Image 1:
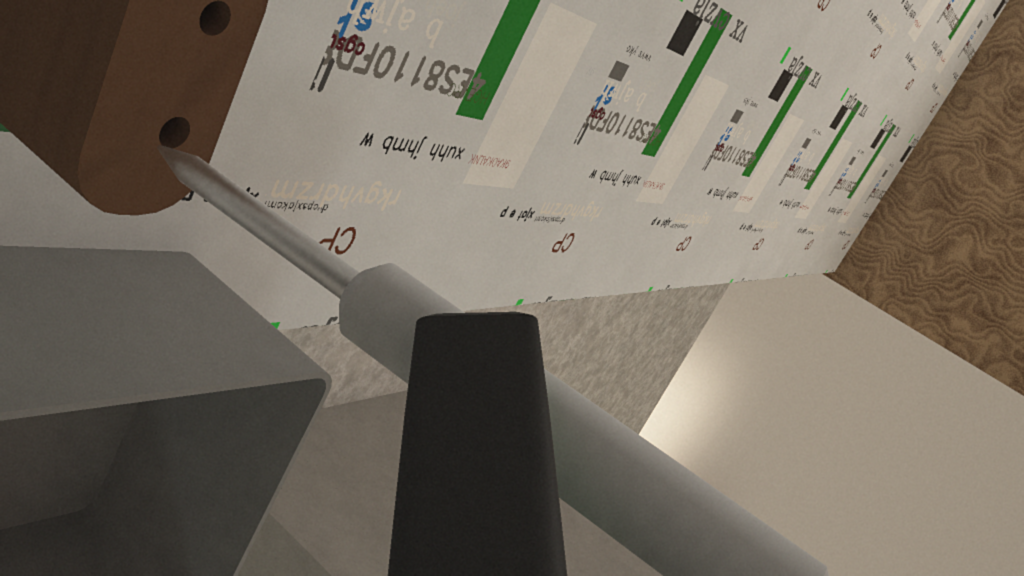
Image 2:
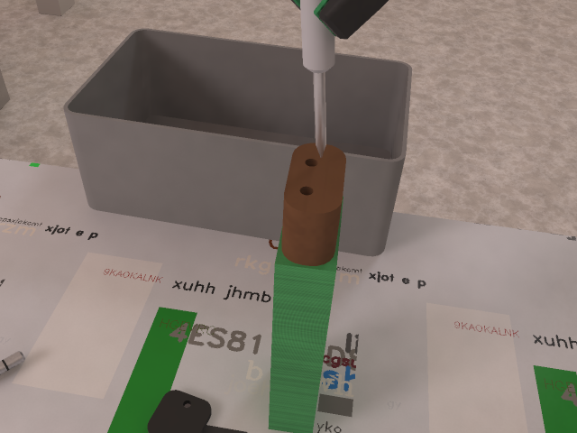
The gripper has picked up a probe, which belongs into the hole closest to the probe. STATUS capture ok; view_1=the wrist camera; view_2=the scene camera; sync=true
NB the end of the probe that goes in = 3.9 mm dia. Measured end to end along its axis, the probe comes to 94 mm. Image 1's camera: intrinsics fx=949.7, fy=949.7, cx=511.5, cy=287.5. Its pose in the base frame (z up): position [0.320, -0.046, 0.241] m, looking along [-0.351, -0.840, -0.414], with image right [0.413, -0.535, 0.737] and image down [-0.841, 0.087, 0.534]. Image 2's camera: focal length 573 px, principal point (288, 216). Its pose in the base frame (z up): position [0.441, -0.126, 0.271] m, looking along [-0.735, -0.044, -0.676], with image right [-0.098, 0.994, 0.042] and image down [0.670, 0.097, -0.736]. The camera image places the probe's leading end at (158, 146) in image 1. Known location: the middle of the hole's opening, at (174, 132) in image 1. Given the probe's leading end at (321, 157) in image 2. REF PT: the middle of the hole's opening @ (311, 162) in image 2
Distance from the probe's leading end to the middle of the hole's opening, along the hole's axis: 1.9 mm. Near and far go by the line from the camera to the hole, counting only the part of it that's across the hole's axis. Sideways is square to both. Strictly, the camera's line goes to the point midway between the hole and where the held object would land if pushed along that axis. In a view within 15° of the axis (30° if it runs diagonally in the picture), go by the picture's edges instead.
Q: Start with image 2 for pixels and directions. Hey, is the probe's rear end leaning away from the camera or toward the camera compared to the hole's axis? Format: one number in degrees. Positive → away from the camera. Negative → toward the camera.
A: 1
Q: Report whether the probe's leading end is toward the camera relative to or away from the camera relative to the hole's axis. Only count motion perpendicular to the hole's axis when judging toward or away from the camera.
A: away
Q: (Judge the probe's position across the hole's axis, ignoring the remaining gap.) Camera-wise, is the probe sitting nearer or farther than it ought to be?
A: farther
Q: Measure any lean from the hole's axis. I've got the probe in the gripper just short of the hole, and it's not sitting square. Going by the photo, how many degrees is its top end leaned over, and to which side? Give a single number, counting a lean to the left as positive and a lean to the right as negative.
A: 6°
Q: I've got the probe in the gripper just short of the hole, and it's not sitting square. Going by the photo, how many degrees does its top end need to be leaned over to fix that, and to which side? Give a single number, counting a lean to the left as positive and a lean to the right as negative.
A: -6°
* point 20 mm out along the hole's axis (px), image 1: (271, 209)
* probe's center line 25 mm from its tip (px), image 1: (298, 248)
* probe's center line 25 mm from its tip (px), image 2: (319, 95)
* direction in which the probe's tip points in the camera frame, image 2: [0.06, 0.75, 0.66]
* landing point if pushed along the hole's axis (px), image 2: (320, 161)
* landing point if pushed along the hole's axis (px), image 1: (150, 140)
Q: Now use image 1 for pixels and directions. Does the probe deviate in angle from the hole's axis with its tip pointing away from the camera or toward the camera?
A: toward
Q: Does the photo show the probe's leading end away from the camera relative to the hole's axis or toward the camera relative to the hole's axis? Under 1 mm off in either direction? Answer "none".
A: toward
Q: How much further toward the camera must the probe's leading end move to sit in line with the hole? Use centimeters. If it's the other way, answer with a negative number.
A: -0.2
